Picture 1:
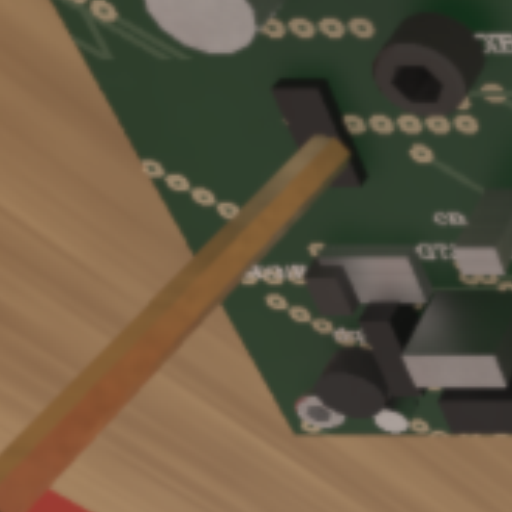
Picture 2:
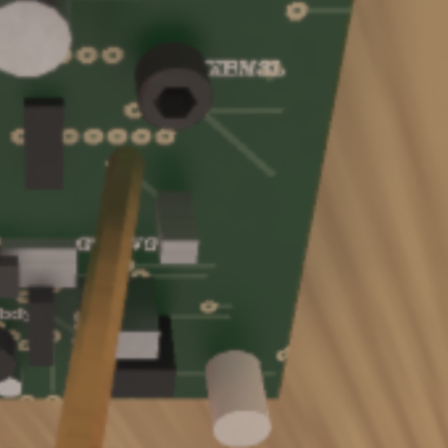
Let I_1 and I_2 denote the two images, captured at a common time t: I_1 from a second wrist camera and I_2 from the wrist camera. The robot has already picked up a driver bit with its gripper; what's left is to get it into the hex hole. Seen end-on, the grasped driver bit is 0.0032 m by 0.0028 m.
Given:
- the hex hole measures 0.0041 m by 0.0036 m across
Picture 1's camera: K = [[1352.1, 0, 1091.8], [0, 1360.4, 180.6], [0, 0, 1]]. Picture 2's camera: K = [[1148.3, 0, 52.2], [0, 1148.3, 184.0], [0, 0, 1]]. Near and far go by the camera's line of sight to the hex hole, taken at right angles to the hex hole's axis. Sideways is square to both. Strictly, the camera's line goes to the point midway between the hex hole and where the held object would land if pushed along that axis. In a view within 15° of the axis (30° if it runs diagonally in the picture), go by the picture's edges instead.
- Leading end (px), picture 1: (331, 149)
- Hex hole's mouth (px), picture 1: (417, 84)
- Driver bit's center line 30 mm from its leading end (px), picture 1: (34, 461)
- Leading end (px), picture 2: (127, 157)
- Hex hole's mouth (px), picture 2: (175, 102)
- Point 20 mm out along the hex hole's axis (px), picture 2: (196, 248)
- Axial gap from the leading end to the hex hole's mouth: 6.0 mm
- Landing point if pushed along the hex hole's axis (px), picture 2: (123, 118)
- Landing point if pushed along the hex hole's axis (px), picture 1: (365, 102)
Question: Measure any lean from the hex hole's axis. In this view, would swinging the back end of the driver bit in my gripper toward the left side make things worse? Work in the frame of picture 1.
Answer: Yes
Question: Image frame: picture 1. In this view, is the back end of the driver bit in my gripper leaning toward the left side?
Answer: Yes
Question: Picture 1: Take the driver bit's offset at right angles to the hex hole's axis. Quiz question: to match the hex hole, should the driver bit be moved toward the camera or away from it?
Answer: Toward it
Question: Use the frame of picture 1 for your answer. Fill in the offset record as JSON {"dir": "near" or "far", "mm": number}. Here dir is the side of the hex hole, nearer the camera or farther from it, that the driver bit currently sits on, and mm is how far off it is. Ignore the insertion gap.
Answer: {"dir": "far", "mm": 4.5}
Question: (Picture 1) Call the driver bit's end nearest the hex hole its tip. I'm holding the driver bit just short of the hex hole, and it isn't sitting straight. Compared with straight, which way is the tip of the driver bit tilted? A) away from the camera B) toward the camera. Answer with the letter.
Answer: B
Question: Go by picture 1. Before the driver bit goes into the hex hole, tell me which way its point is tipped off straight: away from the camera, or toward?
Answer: Toward
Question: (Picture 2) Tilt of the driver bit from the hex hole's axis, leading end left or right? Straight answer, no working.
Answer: Right
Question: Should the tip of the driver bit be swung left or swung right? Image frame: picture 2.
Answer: It should be swung left.
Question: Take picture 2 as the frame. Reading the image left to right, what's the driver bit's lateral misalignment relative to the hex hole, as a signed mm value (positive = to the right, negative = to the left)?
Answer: -4.9 mm
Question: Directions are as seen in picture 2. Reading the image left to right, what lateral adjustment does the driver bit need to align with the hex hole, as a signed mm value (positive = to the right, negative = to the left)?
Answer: +4.9 mm
